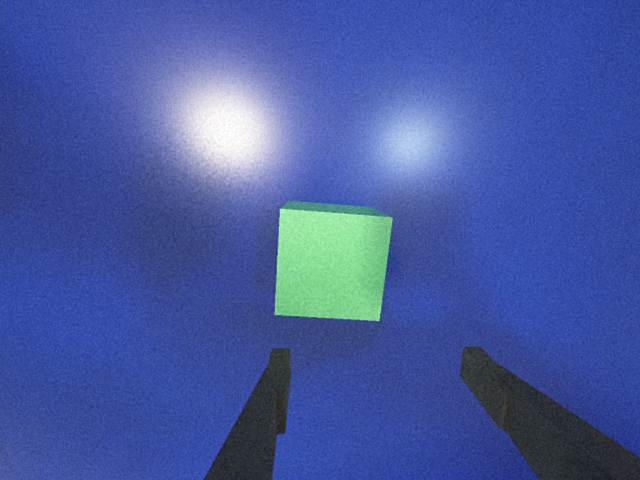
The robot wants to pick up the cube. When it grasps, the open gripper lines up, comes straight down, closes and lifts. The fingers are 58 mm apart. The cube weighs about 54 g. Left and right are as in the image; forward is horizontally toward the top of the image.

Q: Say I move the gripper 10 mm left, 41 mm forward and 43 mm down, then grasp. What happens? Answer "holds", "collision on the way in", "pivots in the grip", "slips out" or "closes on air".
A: holds

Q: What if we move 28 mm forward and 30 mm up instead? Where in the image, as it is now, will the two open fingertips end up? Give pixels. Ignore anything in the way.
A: [279, 331] and [538, 329]

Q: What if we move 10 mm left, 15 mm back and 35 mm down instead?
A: [274, 346] and [398, 345]

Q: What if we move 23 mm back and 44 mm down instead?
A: [297, 351] and [412, 350]

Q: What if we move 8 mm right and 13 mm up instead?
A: [314, 389] and [506, 386]

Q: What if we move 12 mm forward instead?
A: [290, 331] and [463, 330]

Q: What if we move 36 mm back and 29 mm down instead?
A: [296, 395] and [421, 394]
